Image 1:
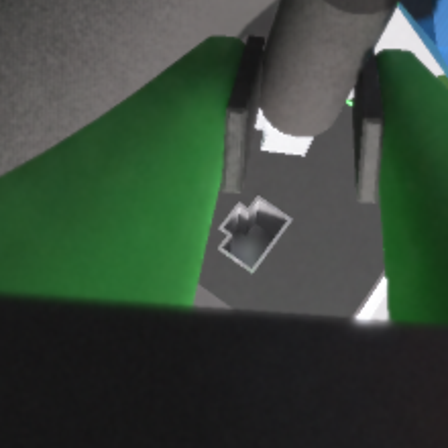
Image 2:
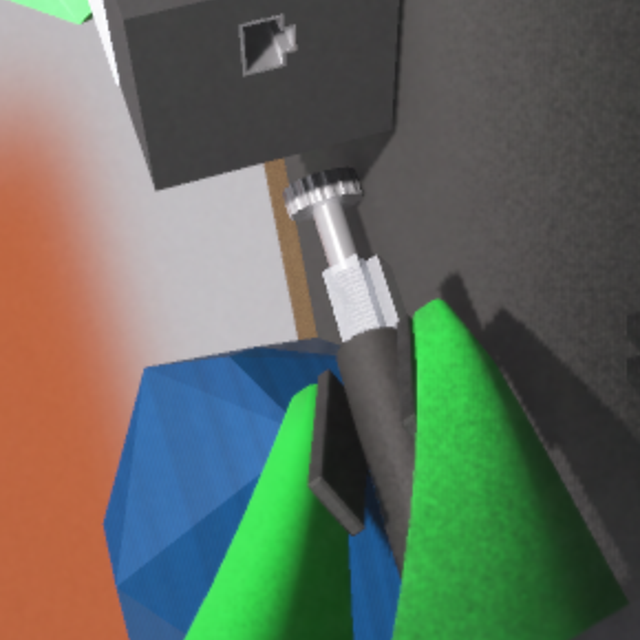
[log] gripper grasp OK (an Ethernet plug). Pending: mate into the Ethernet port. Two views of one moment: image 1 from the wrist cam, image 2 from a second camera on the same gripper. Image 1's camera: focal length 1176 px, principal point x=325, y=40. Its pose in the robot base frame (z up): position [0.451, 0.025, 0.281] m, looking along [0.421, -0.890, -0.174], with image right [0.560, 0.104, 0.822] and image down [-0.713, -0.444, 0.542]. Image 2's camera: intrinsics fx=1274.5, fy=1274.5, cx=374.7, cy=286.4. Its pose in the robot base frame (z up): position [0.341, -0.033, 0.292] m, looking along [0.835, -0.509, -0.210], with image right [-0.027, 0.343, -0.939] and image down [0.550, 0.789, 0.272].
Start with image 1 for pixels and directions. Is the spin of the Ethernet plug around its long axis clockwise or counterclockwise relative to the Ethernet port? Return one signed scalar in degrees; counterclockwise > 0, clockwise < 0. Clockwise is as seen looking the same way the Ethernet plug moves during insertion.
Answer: 31
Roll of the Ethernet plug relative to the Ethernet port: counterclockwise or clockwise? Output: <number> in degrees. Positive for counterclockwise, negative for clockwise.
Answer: 31
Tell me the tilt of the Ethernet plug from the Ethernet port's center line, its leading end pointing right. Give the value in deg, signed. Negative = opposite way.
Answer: -5
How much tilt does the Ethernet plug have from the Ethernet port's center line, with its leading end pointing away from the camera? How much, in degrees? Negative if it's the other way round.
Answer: 2
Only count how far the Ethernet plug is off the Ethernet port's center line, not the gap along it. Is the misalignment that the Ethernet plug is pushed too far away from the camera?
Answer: Yes
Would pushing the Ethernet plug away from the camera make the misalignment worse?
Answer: Yes
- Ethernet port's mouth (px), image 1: x=255, y=233
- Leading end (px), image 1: x=285, y=117
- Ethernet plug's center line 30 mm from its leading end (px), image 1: x=318, y=40
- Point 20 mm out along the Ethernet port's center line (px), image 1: x=261, y=200
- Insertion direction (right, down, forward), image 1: [-0.10, 0.44, 0.89]
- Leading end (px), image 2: x=355, y=275
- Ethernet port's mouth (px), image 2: x=262, y=45
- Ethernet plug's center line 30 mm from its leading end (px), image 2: x=405, y=433
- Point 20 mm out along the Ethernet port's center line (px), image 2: x=296, y=124
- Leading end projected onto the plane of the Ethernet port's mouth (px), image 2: x=263, y=59
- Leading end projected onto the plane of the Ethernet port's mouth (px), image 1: x=266, y=219
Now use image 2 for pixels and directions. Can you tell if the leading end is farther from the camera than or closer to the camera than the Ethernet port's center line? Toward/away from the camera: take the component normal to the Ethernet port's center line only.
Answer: Farther
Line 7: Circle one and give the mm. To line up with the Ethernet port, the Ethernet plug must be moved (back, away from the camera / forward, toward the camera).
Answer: Forward, toward the camera, 3.4 mm
